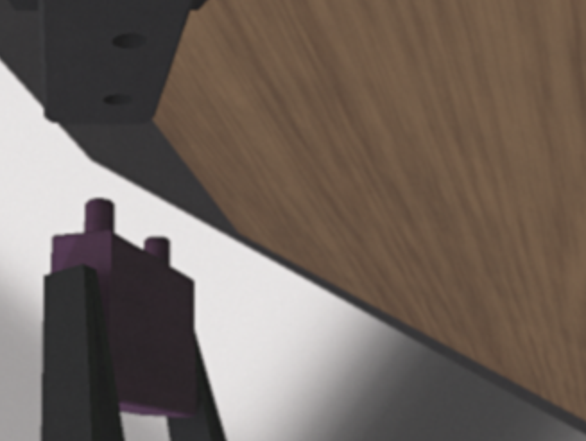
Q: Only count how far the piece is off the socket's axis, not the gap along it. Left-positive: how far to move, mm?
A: 0.7 mm

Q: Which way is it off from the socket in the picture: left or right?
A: Right

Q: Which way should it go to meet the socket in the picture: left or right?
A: Left

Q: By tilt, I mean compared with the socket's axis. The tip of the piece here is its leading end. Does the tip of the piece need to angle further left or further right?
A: Further left

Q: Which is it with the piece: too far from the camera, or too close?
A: Too far from the camera, 13.3 mm.

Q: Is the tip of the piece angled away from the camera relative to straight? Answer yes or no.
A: yes

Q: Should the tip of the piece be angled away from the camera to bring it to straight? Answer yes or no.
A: no
